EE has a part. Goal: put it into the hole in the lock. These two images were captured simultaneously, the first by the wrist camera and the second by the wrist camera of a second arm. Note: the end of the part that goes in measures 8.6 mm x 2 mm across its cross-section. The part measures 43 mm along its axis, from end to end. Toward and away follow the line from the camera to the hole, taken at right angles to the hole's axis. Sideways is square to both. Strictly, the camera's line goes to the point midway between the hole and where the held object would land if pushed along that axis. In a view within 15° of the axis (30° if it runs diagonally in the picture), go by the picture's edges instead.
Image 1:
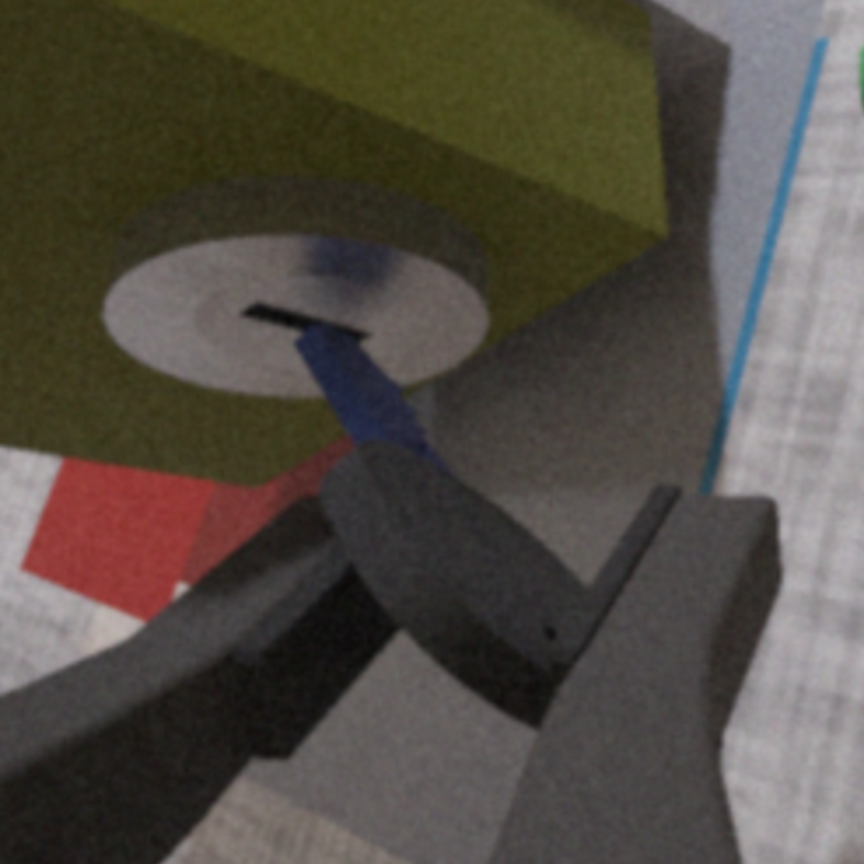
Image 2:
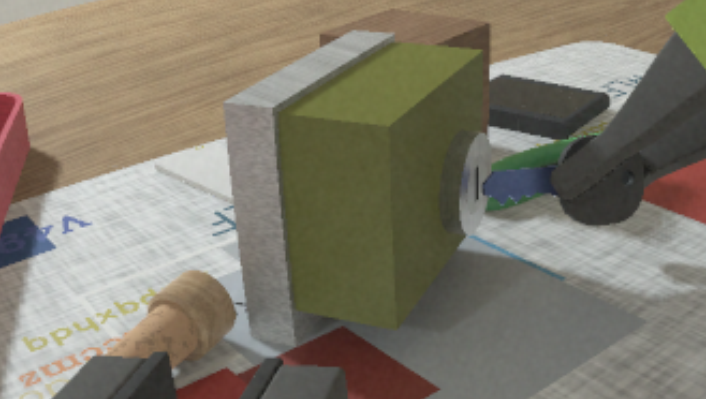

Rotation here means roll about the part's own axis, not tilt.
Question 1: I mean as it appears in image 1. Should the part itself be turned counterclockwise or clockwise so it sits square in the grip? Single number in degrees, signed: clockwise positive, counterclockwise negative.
24
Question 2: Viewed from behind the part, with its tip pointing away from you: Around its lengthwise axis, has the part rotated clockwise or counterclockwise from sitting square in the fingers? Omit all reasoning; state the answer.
counterclockwise
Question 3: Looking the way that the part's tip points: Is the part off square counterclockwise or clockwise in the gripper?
counterclockwise
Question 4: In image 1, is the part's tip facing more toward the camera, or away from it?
away
